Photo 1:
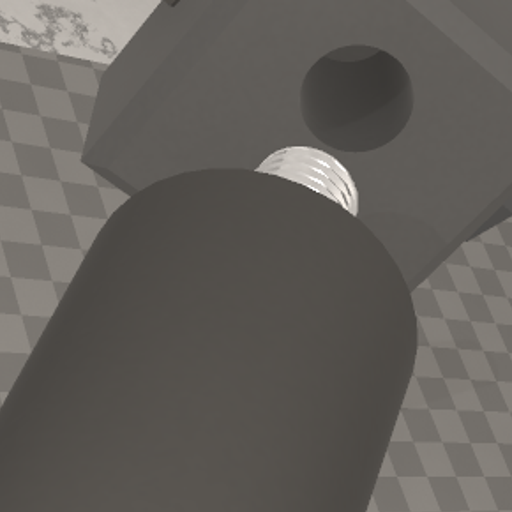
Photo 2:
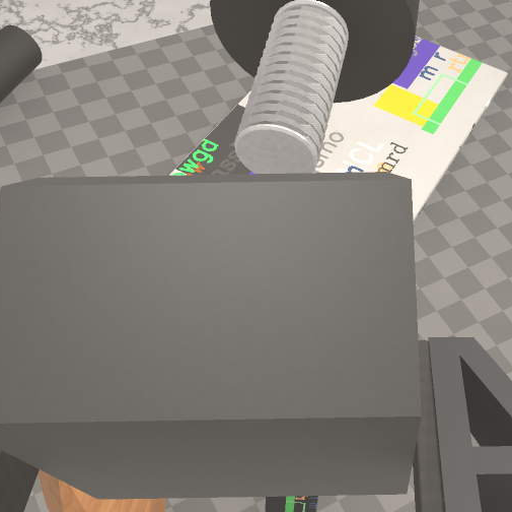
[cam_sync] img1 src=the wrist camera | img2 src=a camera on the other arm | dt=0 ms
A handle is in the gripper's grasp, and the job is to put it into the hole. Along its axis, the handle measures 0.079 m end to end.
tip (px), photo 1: [305, 194]
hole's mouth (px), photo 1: [356, 99]
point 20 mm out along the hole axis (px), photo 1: [366, 201]
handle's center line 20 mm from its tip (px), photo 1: [253, 312]
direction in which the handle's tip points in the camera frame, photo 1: [0.19, -0.60, 0.77]
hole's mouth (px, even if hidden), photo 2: [249, 226]
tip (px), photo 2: [275, 156]
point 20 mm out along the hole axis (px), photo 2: [258, 67]
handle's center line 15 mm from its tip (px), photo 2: [301, 65]
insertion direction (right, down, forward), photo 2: [0.02, 0.90, -0.43]
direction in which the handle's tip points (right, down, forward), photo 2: [-0.15, 0.83, -0.54]
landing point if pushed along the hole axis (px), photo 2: [271, 252]
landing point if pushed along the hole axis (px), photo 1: [303, 134]

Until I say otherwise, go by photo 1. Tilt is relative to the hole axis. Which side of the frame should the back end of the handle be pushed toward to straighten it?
Right

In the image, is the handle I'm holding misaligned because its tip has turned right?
Yes

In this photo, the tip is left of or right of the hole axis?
left

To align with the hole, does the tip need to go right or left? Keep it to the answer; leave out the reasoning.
right

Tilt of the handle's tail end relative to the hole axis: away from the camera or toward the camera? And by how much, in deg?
toward, 0.9°
